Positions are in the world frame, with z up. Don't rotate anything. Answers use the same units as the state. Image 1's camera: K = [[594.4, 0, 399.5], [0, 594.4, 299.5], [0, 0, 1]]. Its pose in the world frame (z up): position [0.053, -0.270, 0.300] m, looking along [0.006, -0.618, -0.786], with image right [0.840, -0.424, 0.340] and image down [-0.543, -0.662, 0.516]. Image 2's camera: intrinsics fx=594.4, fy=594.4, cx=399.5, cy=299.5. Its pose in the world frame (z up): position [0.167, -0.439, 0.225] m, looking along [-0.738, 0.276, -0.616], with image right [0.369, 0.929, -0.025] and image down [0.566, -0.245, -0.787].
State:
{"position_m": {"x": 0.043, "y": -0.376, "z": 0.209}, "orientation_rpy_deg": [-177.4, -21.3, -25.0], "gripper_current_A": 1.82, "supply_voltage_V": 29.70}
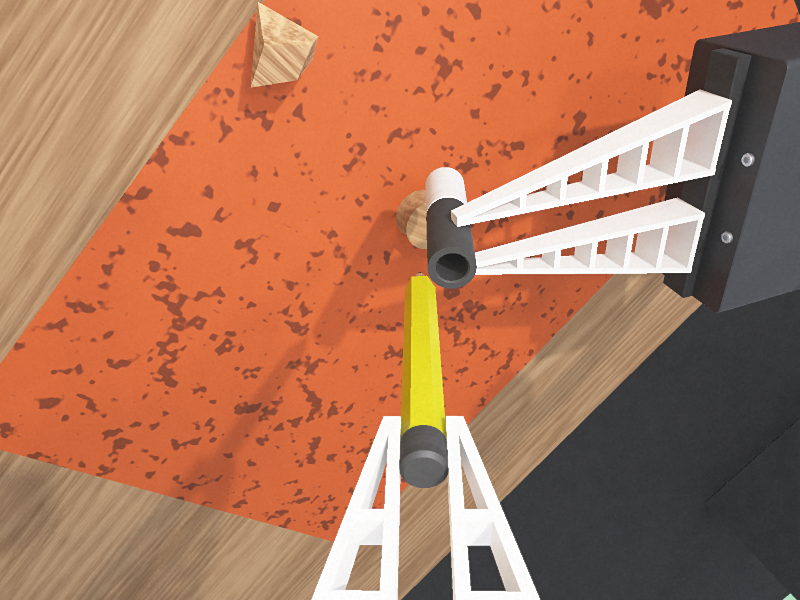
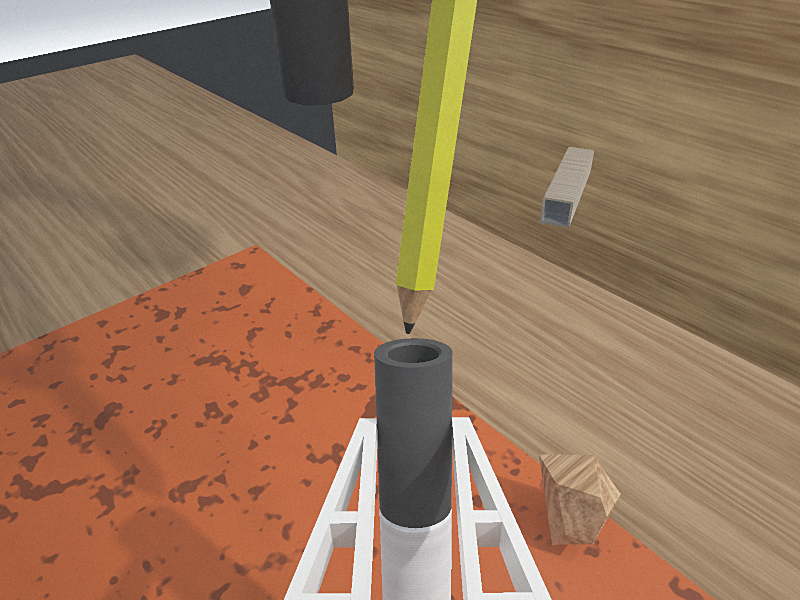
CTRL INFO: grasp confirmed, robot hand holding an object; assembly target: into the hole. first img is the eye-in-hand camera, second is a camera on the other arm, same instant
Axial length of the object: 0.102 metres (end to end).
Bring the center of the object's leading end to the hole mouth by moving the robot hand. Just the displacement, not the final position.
{"x": 0.011, "y": -0.003, "z": 0.004}
